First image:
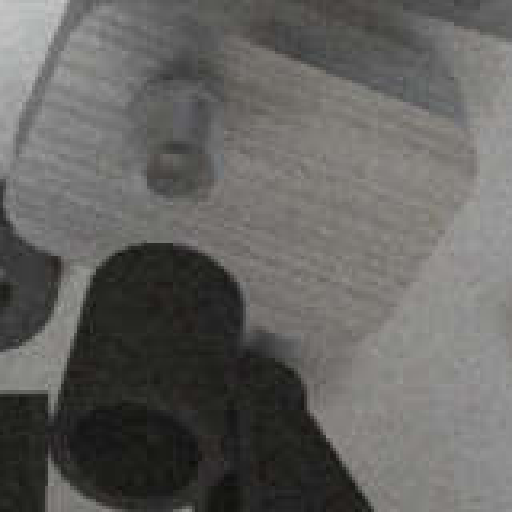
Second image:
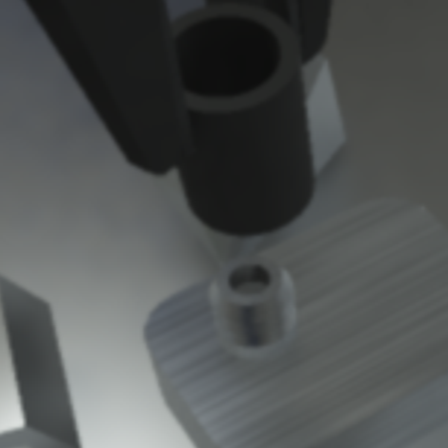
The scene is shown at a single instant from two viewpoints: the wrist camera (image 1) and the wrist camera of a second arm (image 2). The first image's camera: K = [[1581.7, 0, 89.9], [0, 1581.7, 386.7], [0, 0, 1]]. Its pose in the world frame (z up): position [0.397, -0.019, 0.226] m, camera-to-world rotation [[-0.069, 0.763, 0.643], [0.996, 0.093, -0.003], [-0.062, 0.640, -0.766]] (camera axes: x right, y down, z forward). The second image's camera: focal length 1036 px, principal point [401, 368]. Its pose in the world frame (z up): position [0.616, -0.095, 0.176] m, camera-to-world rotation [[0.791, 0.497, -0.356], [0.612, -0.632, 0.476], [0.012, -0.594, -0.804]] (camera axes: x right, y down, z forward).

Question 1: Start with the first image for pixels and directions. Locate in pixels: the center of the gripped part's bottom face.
[165, 305]

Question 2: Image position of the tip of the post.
[172, 176]

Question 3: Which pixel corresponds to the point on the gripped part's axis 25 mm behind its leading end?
[137, 436]

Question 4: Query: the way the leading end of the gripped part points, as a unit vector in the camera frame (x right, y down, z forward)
[0.17, -0.67, 0.72]

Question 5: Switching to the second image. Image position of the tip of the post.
[249, 279]

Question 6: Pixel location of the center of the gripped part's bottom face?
[250, 185]

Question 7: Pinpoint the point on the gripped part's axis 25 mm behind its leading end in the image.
[226, 70]

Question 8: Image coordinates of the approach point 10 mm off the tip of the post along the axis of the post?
[243, 242]

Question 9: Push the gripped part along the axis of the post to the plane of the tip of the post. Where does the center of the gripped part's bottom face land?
[265, 289]

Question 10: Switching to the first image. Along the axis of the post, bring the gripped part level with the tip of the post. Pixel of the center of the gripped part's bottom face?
[170, 198]

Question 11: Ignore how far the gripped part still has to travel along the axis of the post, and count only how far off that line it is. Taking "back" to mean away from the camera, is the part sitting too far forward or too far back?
too far back

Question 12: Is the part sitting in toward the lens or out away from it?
out

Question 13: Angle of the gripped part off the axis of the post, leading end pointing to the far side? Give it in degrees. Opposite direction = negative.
-3

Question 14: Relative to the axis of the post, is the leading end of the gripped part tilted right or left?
right

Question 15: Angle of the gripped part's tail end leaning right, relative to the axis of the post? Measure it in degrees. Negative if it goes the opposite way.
-6

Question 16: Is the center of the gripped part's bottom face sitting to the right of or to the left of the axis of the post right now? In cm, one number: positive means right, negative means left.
0.0

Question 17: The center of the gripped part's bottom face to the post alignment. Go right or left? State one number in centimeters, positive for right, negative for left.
0.0
